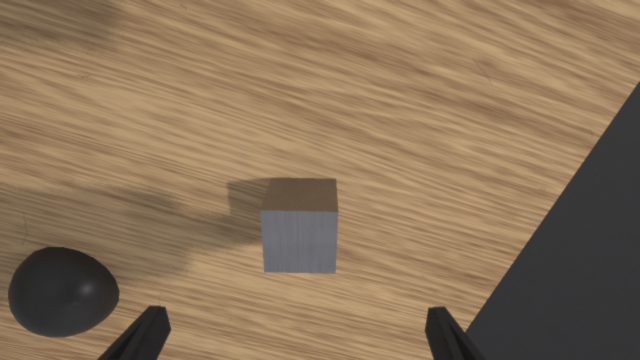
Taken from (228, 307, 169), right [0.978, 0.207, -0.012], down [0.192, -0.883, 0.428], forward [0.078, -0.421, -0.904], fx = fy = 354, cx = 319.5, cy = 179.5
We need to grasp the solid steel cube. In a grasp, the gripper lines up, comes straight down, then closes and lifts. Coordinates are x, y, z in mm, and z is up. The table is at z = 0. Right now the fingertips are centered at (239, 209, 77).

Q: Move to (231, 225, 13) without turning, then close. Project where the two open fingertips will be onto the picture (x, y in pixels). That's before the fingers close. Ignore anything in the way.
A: (205, 191) and (389, 191)

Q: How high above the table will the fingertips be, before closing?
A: 13 mm

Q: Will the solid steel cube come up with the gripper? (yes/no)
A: yes
